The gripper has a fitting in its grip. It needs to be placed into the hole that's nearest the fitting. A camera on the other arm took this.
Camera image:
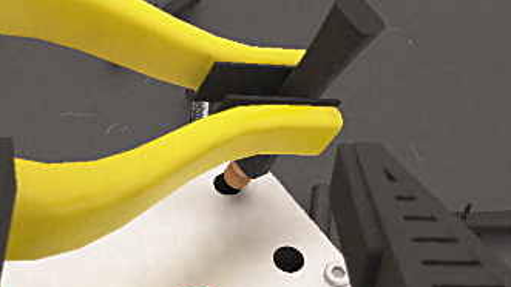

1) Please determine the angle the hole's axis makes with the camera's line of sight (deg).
39°
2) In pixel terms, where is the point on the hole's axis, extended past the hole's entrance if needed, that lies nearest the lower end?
(228, 177)
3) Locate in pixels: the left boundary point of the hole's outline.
(213, 181)
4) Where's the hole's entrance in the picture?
(227, 183)
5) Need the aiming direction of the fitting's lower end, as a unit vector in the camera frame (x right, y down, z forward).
[-0.32, 0.62, 0.72]
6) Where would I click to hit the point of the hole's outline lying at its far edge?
(229, 172)
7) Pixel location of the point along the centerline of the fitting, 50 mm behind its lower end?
(327, 56)
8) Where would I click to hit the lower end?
(235, 178)
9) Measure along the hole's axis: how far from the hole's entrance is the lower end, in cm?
0.26 cm
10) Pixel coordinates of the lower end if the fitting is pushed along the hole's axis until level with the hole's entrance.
(234, 184)
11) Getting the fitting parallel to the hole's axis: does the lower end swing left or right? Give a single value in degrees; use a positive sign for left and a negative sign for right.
-19
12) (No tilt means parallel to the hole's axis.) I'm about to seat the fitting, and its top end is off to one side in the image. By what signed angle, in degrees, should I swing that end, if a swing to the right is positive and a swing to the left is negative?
-19°
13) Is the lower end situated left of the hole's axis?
No
